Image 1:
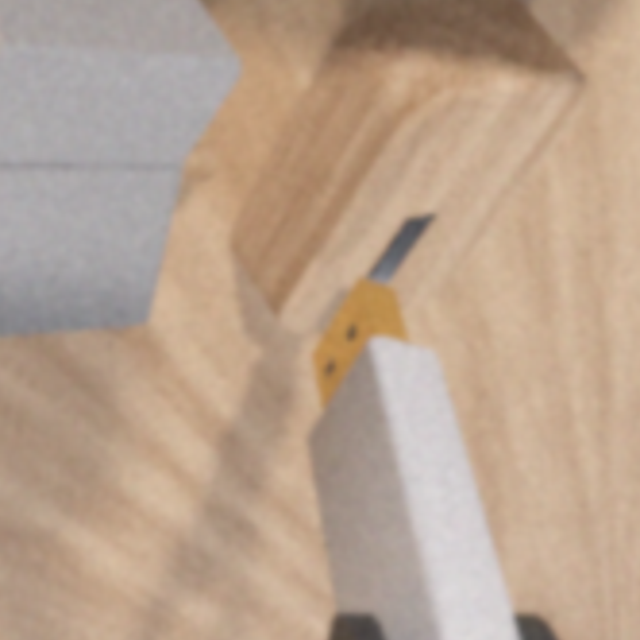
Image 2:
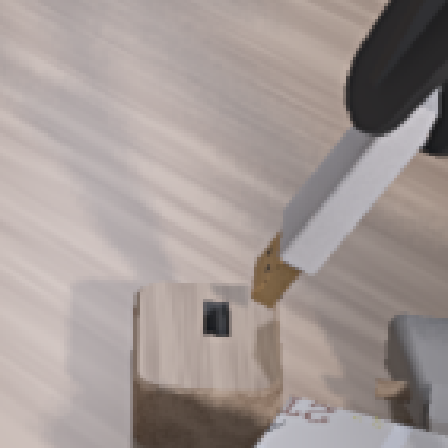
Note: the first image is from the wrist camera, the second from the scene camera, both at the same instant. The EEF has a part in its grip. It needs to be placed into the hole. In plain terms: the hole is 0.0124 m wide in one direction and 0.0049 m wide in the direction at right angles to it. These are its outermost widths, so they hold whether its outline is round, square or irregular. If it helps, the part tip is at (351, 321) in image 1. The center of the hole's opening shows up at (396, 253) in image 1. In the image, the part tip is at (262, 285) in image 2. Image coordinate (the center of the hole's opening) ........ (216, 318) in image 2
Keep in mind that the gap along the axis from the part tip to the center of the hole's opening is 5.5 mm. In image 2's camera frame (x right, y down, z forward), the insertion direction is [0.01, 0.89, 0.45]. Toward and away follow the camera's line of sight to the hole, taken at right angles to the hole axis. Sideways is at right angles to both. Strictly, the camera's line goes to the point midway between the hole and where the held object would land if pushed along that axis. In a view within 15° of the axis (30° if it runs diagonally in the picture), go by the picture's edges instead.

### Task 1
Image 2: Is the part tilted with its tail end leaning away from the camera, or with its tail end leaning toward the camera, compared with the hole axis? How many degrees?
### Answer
8° toward
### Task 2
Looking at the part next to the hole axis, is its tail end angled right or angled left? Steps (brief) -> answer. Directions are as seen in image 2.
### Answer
Tip at (262, 285)
30 mm back along its center line: (351, 177)
If it were straight, that would be at (271, 144)
The difference has a component of 81.6 px right
At about 5.56 px/mm, that's 81.6 / 5.56 = 14.7 mm
Its tail end leans asin(14.7 / 30) = 29° that way, so its tip points left
Final answer: Right
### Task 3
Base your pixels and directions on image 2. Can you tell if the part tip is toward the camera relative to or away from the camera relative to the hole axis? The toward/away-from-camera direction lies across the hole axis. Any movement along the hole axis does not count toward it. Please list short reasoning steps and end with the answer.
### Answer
Image 2: tip at (262, 285), hole at (216, 318)
Image 1: tip at (351, 321), hole at (396, 253)
Let g be the gap along the axis, d the offset away from image 2's camera, and s the offset to the right in image 2
s ≈ 8.2 mm
In image 2 it looks 6.7 mm out along the axis: 0.85 g + 0.52 d = 6.7
In image 1 it looks -8.1 mm across the axis (right is positive): -0.78 d - 0.62 s = -8.1
Solving: g = 5.5 mm, d = 3.9 mm
Final answer: Away
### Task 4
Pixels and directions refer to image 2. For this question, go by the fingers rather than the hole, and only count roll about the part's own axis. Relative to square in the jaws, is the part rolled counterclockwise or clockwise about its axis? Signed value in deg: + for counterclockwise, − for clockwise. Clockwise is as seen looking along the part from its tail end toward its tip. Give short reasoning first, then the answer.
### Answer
Across its tip, its midline runs from (252, 279) to (273, 291)
Square in the fingers, that would run from (252, 282) to (272, 288)
So it's rolled about 19° clockwise
Final answer: -19
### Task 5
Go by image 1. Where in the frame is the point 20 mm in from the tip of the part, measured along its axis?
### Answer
(381, 451)
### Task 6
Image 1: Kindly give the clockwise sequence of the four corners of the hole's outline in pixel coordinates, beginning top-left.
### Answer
(406, 217), (439, 212), (387, 285), (355, 292)
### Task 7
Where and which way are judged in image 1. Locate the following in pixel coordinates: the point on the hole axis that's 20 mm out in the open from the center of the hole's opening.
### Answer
(496, 391)
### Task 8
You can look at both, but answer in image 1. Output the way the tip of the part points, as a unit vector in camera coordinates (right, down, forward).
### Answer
[0.00, -0.68, 0.73]
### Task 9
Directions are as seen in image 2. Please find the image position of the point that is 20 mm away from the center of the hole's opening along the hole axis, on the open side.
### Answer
(221, 225)
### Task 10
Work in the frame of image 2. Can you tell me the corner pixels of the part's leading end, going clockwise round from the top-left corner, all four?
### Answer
(254, 260), (275, 271), (270, 310), (250, 299)
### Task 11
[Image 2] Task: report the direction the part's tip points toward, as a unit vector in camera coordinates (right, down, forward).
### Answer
[-0.46, 0.69, 0.55]
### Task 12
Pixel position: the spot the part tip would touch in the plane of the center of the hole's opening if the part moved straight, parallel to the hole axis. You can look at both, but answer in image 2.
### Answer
(261, 310)
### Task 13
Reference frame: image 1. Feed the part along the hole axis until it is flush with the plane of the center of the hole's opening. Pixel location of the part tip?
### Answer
(326, 284)
